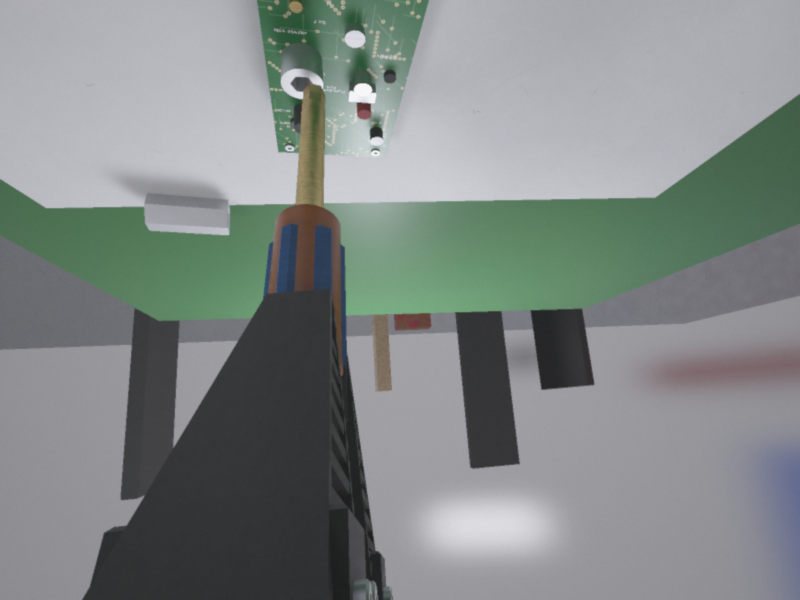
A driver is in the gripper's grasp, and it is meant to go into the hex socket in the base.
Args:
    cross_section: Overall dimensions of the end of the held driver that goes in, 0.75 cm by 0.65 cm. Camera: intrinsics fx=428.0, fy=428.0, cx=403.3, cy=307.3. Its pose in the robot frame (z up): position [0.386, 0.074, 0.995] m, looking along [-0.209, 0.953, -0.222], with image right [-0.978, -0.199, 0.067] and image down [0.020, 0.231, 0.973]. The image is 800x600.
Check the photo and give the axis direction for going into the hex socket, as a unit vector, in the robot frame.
[0.00, 0.00, -1.00]
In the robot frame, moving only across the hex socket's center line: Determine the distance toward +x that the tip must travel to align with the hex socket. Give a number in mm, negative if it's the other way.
4.0
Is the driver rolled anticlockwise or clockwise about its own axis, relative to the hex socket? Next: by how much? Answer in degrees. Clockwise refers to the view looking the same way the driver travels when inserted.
7 degrees clockwise
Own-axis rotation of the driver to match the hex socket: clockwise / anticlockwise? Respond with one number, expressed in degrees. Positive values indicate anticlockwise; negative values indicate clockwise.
7
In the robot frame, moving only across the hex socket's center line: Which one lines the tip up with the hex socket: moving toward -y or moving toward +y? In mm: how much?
0.1 mm -y
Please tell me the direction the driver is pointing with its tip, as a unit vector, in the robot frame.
[-0.04, 0.35, -0.93]
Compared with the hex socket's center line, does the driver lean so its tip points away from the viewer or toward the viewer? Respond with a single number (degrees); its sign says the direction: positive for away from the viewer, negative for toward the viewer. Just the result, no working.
21
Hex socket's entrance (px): (302, 84)
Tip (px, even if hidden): (314, 92)
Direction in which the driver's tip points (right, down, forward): [-0.09, -0.83, 0.55]
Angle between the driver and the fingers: 0 degrees
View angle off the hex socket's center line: 50 degrees
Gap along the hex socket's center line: 2.6 mm
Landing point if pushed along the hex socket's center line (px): (314, 85)
